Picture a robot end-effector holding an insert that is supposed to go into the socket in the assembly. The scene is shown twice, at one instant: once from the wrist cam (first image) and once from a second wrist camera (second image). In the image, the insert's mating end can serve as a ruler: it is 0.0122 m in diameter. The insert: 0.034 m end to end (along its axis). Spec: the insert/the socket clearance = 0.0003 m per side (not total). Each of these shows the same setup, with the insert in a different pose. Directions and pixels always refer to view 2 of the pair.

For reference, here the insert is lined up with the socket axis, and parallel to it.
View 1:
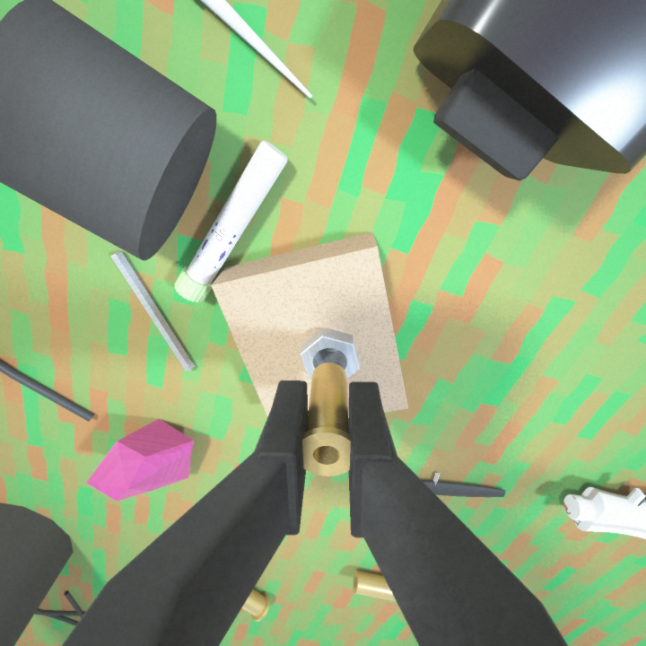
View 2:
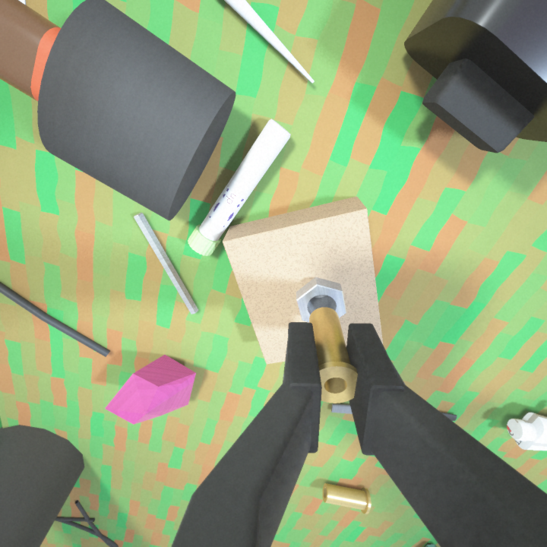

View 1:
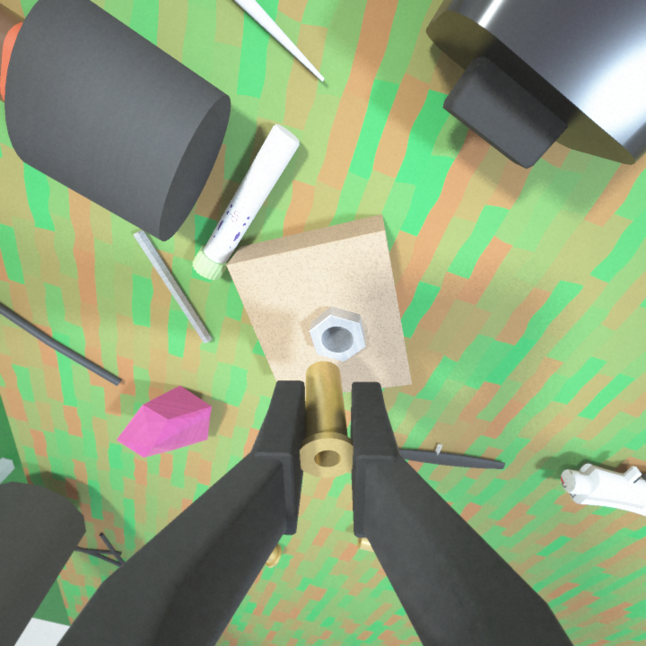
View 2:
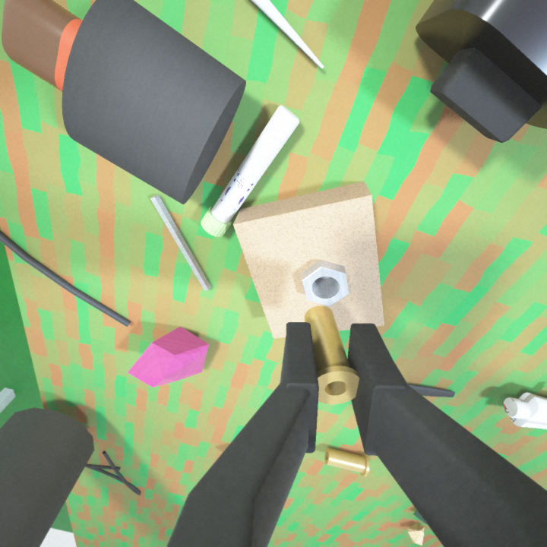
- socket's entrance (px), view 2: [325, 287]
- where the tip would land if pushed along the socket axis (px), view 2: [317, 288]
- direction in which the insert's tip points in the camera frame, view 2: [-0.03, -0.52, 0.85]

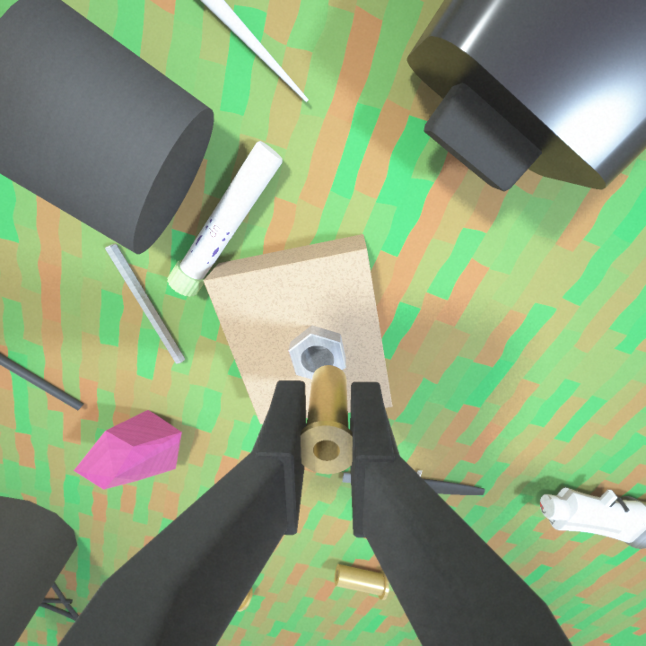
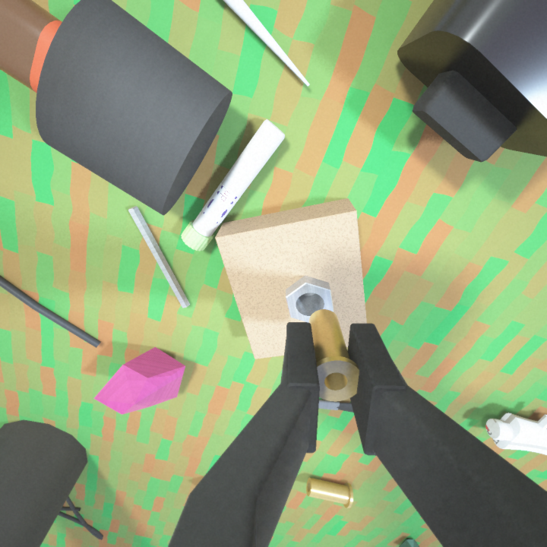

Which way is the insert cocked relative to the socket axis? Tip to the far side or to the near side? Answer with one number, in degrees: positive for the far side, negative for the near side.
5
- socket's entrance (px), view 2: [309, 304]
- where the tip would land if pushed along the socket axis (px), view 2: [320, 305]
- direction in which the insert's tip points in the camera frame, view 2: [0.05, -0.38, 0.92]

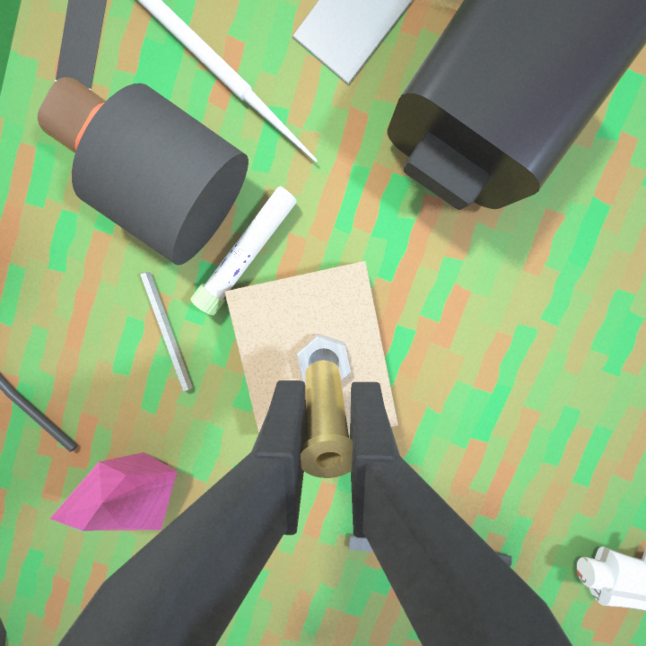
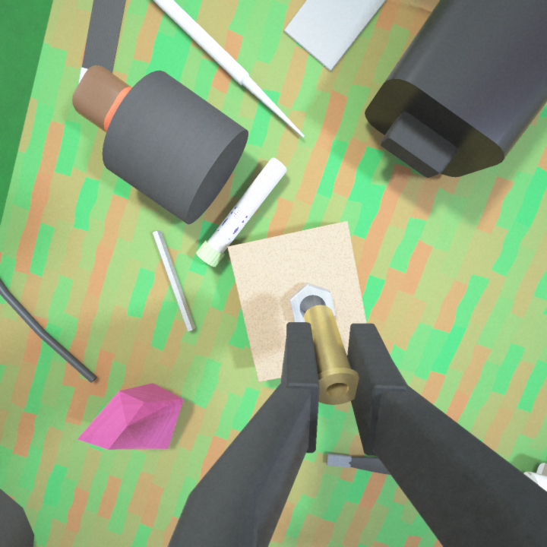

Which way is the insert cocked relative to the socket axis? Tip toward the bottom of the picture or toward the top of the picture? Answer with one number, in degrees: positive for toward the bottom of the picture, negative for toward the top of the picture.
-27
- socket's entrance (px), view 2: [312, 308]
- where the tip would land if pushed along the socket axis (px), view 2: [313, 304]
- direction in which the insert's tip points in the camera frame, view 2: [-0.04, -0.55, 0.83]

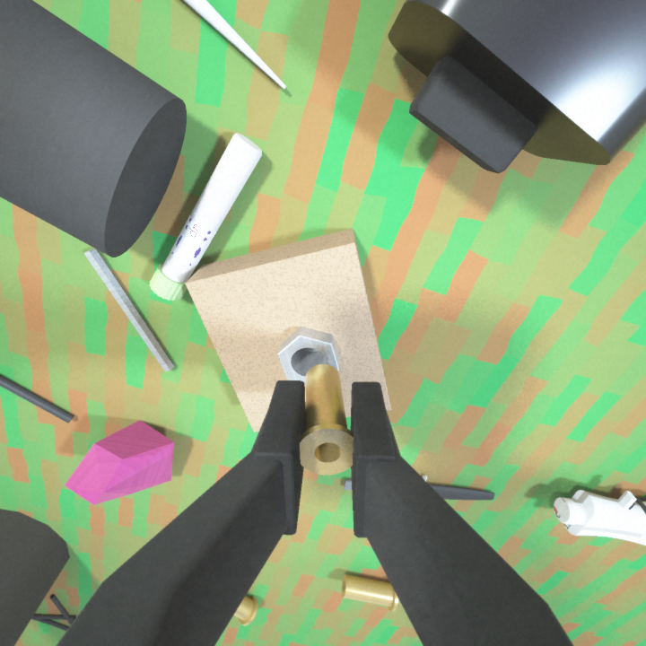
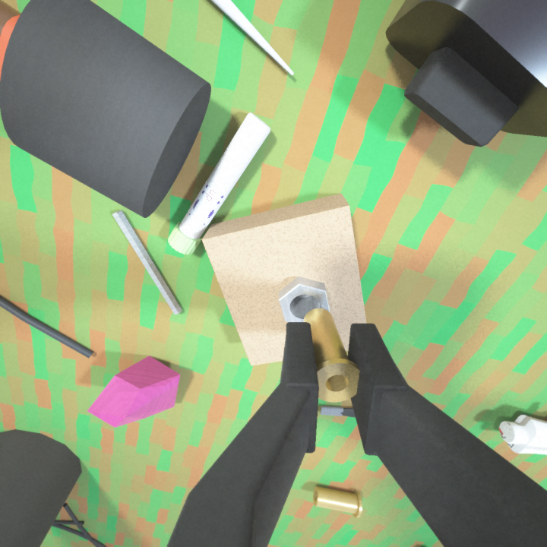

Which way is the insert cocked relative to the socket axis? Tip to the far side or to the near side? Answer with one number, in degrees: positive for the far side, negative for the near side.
2
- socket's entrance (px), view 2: [304, 307]
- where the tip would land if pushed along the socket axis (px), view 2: [316, 313]
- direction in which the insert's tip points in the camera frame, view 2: [-0.03, -0.42, 0.91]
